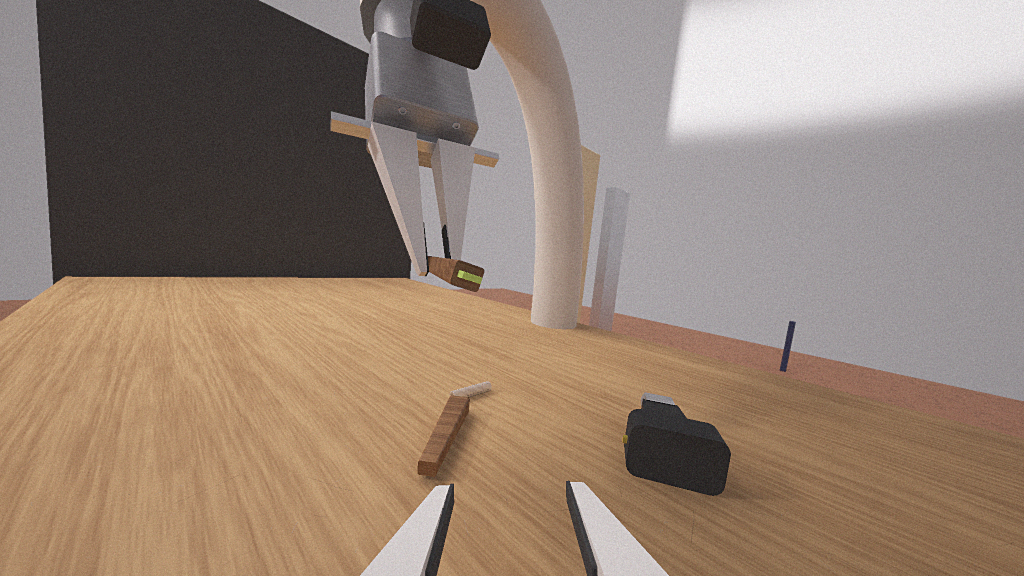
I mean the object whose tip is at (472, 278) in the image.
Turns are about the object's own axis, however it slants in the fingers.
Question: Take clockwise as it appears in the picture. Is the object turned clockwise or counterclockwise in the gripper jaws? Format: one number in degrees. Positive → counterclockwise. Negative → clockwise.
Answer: -14
